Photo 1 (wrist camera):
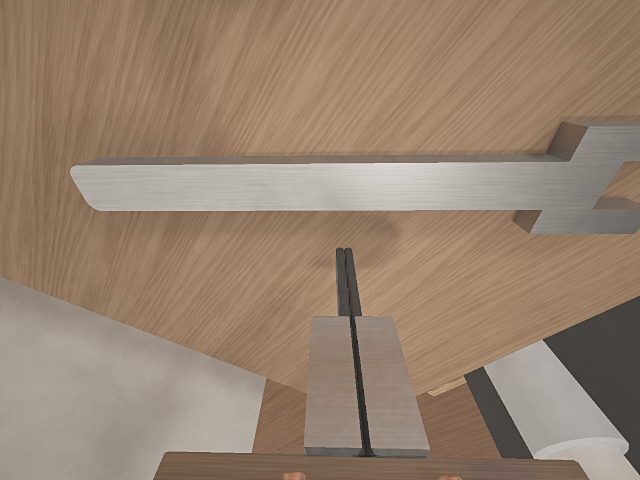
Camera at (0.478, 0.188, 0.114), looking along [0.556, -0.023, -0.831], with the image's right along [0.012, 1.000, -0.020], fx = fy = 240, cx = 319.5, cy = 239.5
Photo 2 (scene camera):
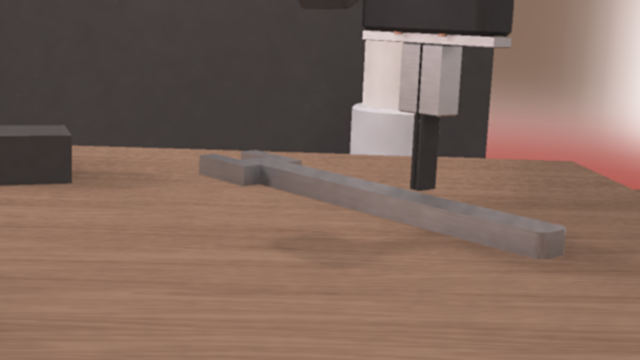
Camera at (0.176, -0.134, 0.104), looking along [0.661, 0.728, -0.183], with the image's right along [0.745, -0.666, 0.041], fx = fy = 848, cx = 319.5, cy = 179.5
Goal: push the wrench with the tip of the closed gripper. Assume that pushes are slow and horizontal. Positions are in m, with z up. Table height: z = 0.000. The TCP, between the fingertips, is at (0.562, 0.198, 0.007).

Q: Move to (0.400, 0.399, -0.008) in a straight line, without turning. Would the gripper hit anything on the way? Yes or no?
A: Yes
